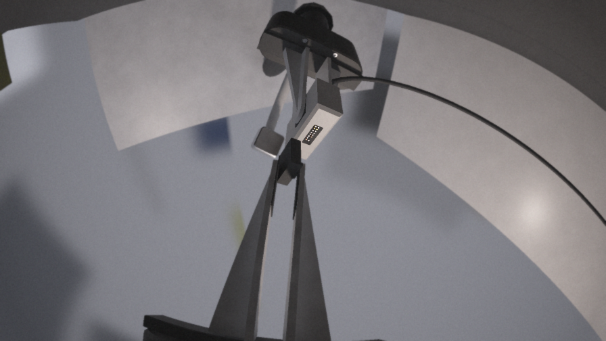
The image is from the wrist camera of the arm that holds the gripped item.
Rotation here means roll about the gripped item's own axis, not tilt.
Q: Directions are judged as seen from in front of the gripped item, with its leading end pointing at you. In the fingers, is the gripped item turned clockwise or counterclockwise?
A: counterclockwise
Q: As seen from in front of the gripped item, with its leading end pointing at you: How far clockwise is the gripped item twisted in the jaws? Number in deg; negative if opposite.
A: -20
